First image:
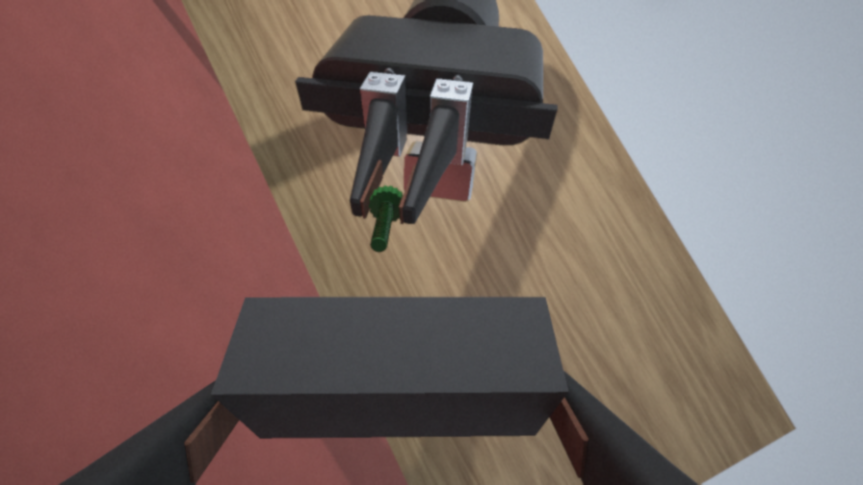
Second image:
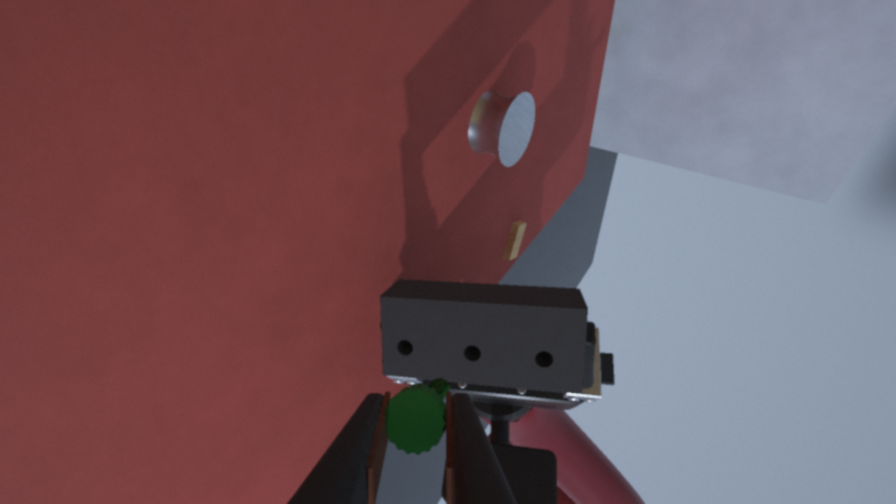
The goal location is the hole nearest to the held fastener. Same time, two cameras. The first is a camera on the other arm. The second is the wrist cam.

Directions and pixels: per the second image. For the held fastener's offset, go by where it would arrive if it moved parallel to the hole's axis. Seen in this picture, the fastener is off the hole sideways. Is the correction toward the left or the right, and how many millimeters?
Toward the right, 6.4 mm
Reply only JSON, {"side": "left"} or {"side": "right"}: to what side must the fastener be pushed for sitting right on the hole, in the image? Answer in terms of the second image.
{"side": "right"}
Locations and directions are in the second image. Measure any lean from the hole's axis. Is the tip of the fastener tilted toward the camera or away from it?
away
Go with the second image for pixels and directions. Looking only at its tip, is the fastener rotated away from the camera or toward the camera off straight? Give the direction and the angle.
Away from the camera, 17°
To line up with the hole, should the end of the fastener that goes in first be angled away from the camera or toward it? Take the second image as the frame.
toward
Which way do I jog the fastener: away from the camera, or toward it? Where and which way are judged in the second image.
away
